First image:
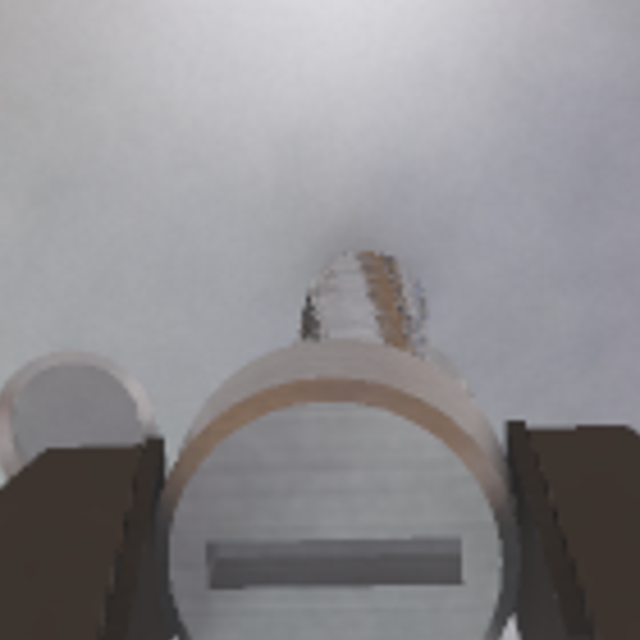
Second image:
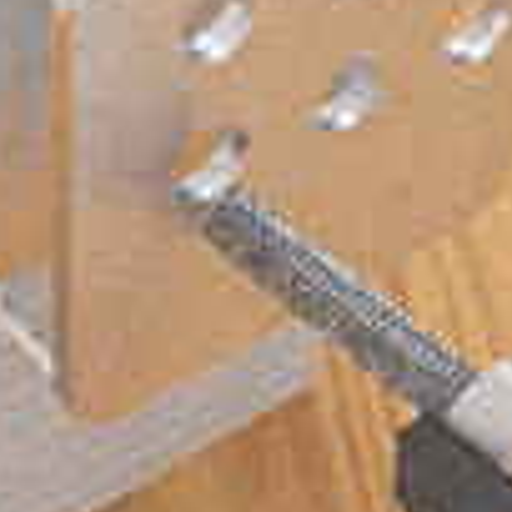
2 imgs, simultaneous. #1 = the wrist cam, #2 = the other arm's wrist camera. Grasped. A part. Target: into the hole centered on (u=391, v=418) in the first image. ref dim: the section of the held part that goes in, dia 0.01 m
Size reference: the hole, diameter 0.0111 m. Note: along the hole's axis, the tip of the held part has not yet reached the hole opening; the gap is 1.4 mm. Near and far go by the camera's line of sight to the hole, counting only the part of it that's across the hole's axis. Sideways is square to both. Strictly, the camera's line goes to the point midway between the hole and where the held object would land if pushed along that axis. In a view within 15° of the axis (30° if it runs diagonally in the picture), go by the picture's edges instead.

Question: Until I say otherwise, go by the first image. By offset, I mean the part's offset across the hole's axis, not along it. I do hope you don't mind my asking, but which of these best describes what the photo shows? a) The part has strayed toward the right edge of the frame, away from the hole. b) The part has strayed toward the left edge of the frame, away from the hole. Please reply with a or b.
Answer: b
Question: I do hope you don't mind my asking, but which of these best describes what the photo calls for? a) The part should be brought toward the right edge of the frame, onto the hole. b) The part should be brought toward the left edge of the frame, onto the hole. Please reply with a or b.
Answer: a
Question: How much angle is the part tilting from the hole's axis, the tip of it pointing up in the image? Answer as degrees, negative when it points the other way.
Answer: 0
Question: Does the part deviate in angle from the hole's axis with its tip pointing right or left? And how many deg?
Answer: Right, 3°
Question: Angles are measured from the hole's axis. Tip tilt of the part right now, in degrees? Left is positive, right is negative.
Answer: -3°
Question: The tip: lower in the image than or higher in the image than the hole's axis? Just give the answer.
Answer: Higher
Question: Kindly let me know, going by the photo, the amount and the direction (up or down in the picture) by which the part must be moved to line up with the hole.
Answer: Down, 9.6 mm
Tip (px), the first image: (366, 308)
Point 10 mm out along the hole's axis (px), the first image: (396, 453)
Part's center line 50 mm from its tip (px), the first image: (341, 501)
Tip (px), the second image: (221, 213)
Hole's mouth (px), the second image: (210, 164)
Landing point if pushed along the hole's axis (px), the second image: (215, 207)
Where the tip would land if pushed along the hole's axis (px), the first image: (365, 304)
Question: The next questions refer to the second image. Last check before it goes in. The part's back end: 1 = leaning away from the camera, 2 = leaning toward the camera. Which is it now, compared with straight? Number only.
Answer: 1
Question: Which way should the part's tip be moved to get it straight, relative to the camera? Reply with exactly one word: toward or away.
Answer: away
